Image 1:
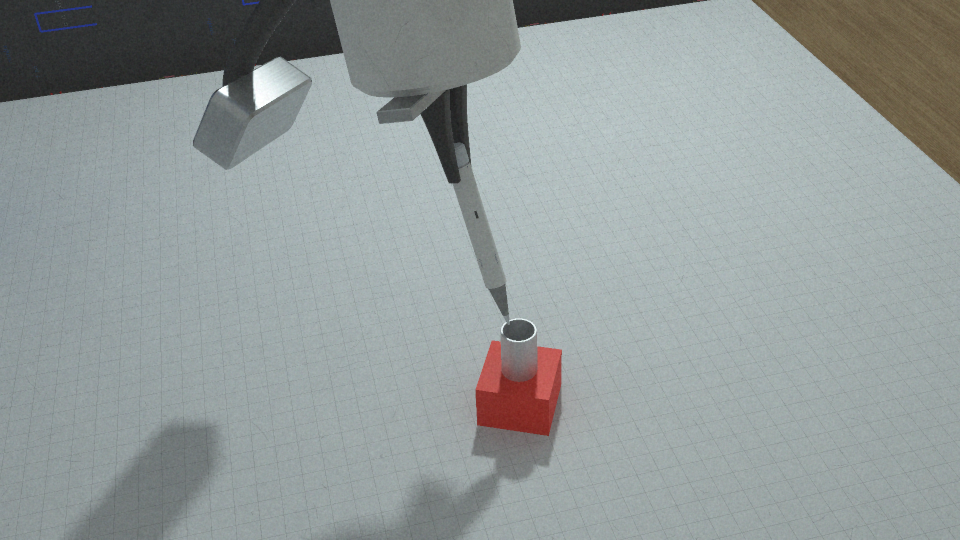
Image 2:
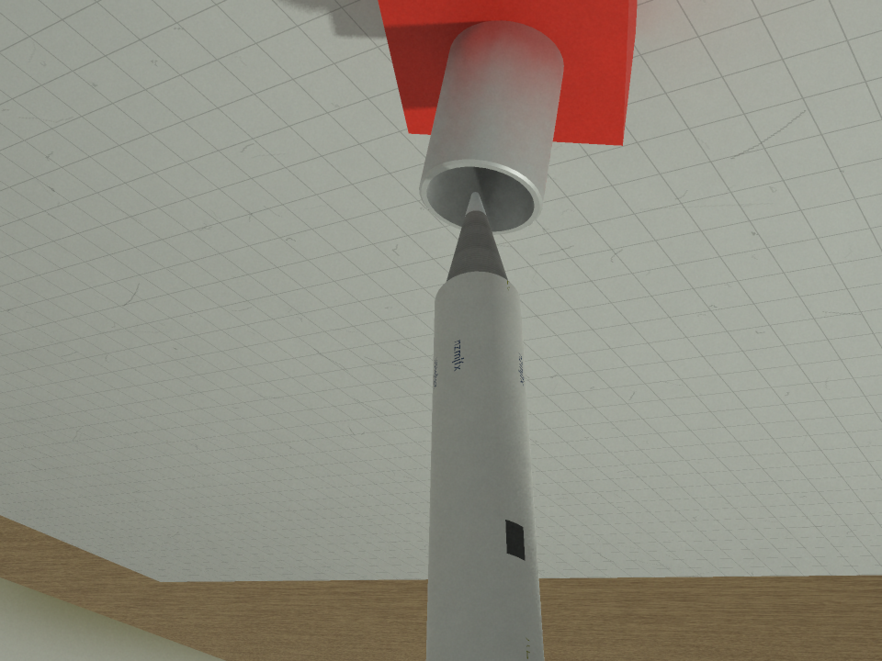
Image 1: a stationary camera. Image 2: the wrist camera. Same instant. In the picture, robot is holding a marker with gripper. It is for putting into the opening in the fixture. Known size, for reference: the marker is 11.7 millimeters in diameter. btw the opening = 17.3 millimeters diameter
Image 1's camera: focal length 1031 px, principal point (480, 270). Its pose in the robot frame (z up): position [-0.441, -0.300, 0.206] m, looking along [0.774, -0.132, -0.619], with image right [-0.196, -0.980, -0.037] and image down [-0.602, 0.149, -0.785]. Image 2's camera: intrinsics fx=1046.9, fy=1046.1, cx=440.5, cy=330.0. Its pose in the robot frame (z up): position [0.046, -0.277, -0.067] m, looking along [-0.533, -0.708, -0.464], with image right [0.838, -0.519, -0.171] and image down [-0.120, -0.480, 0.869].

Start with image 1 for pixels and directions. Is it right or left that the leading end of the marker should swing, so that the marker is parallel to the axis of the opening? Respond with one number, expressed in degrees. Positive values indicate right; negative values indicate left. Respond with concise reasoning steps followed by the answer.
Leading end at (508, 324)
50 mm back along its center line: (482, 241)
If it were straight, that would be at (507, 250)
The difference has a component of 24.5 px left
At about 1.95 px/mm, that's 24.5 / 1.95 = 12.6 mm
Its rear end leans asin(12.6 / 50) = 15° that way, so its leading end points right
=> -15

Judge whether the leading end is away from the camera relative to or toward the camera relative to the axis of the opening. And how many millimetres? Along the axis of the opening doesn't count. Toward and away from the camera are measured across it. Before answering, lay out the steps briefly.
Image 1: leading end at (508, 324), opening at (518, 330)
Image 2: leading end at (475, 195), opening at (480, 200)
Let g be the gap along the axis, d the offset away from image 1's camera, and s the offset to the right in image 1
s ≈ -5.2 mm
In image 1 it looks 3.0 mm out along the axis: 0.75 g + 0.66 d = 3.0
In image 2 it looks -0.7 mm out along the axis: 0.82 g - 0.23 d + 0.52 s = -0.7
Solving: g = 2.8 mm, d = 1.3 mm
=> 1.3 mm away

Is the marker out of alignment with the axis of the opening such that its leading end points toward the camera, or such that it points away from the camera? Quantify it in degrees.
15° toward
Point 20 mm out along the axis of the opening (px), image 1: (518, 301)
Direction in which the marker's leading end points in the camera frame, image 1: [0.28, 0.88, 0.37]
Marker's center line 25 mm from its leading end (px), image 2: (477, 303)
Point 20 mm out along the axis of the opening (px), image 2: (459, 308)
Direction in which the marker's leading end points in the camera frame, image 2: [0.01, -0.68, 0.73]
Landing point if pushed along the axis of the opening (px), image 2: (478, 180)
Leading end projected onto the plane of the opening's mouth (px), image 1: (509, 328)
